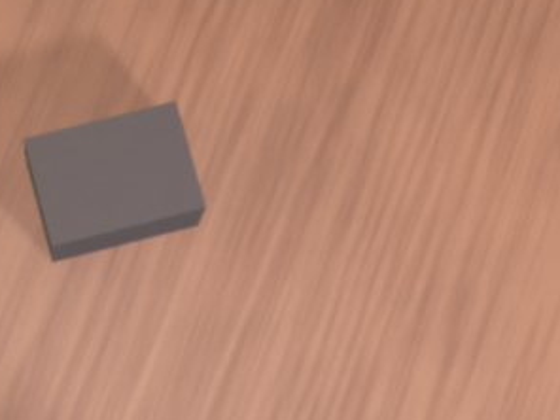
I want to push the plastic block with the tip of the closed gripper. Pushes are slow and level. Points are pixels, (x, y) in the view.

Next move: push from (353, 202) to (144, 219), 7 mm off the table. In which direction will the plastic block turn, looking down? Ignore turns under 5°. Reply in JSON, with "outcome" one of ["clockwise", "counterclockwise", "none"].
{"outcome": "clockwise"}

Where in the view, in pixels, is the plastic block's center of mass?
(113, 183)

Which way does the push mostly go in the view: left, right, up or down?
left
